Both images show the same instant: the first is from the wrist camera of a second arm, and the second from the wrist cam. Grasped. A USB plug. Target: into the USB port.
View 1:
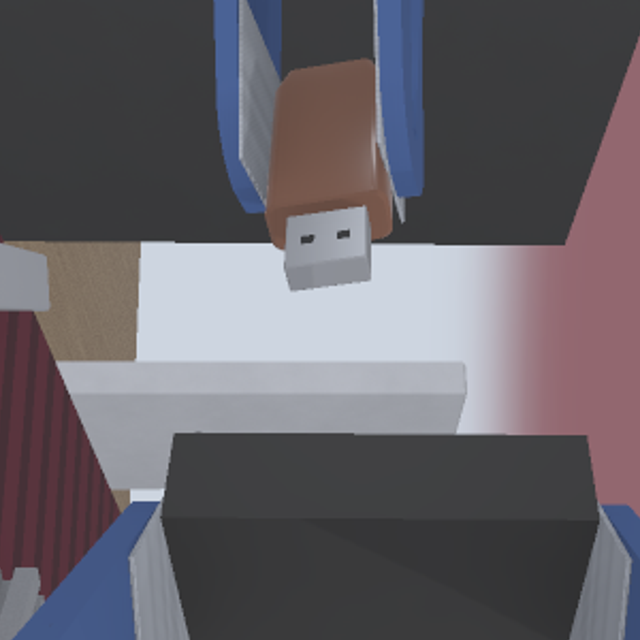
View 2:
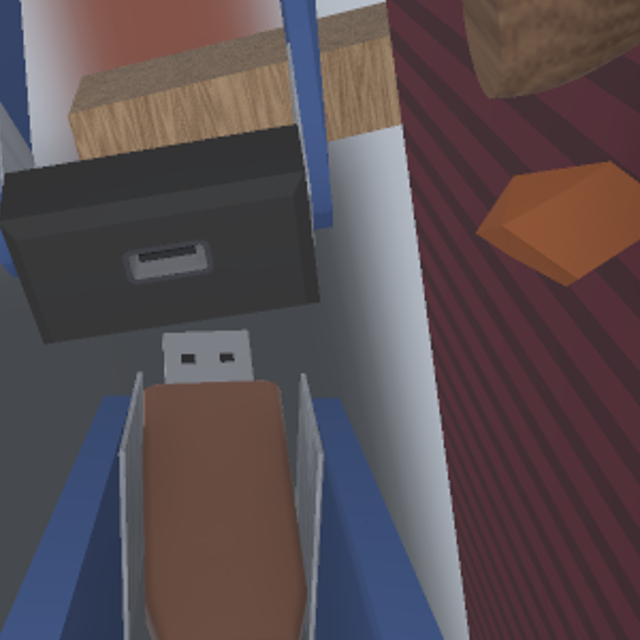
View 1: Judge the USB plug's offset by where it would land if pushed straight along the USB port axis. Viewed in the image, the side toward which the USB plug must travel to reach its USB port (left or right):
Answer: Right
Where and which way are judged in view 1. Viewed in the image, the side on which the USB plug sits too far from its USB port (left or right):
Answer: Left
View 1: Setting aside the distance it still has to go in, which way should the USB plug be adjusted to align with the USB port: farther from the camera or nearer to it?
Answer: Farther
